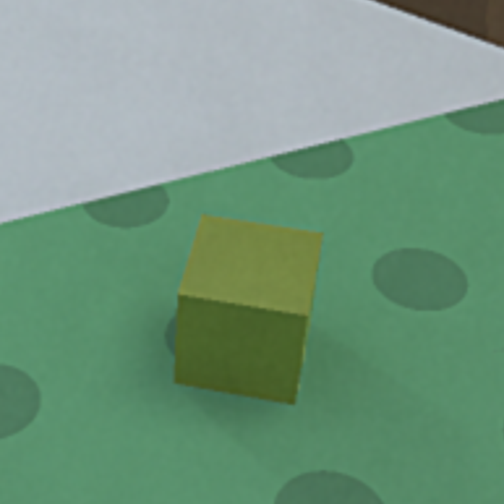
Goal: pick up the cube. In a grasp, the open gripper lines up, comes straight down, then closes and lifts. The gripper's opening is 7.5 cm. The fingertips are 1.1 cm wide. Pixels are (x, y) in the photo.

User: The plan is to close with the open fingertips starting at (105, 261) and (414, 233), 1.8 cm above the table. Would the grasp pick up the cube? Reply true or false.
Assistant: false
